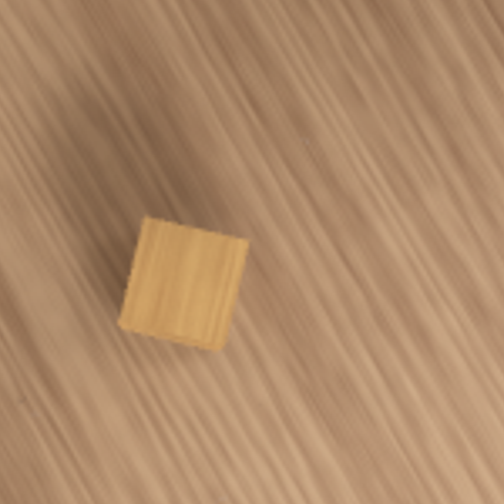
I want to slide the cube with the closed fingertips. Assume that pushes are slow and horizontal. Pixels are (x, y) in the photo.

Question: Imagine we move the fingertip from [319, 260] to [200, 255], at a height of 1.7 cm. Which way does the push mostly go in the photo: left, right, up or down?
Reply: left

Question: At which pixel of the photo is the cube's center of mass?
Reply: [182, 286]

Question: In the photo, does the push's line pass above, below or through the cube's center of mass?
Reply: Above it

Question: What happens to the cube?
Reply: It slides, and turns counterclockwise by about 35° (seen from above).
